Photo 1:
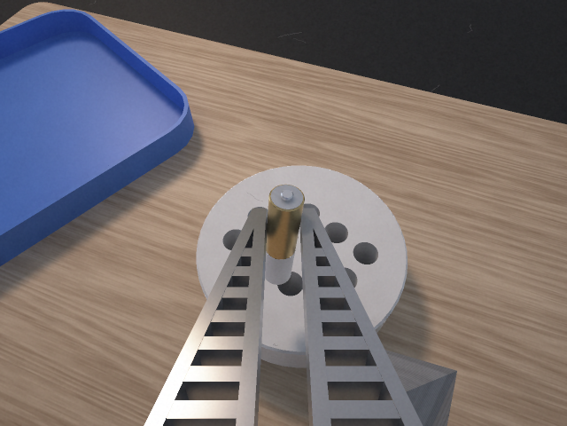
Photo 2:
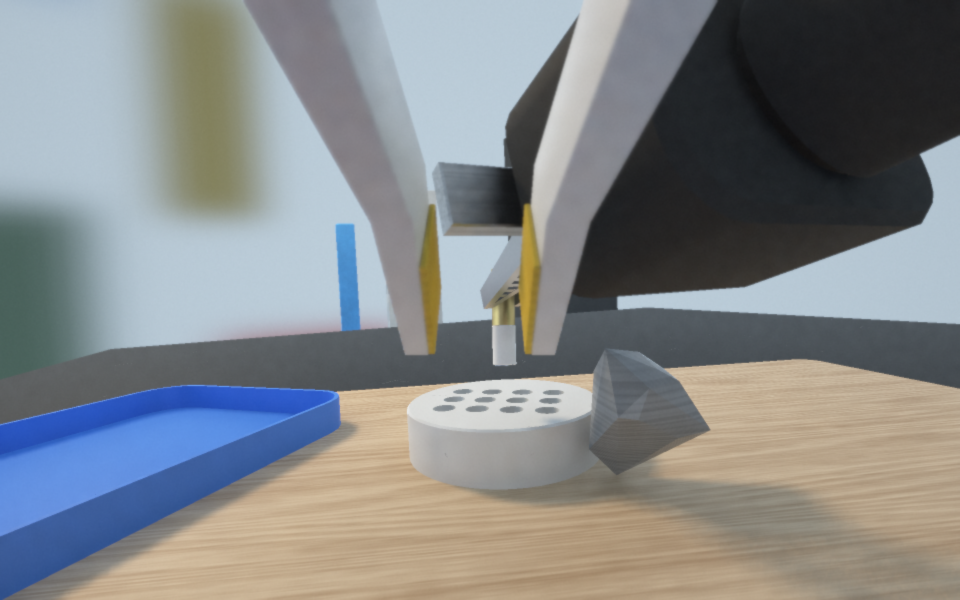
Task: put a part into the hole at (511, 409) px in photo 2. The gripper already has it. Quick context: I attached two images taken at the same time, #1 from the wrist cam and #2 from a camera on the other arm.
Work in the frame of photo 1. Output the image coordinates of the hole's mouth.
(290, 283)
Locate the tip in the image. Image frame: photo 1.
(277, 272)
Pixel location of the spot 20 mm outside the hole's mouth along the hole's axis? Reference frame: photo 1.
(291, 263)
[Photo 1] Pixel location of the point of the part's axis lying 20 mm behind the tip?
(280, 243)
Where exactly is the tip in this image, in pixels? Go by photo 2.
(504, 364)
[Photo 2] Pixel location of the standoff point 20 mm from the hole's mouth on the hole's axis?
(509, 367)
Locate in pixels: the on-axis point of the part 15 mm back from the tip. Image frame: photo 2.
(503, 331)
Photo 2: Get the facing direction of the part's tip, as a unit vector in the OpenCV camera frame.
[0.02, 1.00, -0.08]
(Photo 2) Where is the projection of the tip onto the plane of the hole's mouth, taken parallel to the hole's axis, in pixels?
(507, 414)
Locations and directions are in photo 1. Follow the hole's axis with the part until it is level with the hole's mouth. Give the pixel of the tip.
(277, 294)
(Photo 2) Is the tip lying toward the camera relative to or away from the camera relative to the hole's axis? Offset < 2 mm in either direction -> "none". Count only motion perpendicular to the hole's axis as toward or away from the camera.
Toward
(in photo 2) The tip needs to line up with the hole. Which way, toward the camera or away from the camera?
Away
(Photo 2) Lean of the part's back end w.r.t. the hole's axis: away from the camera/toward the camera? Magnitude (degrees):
7 degrees away
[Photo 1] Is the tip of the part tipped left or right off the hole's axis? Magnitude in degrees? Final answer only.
5 degrees left
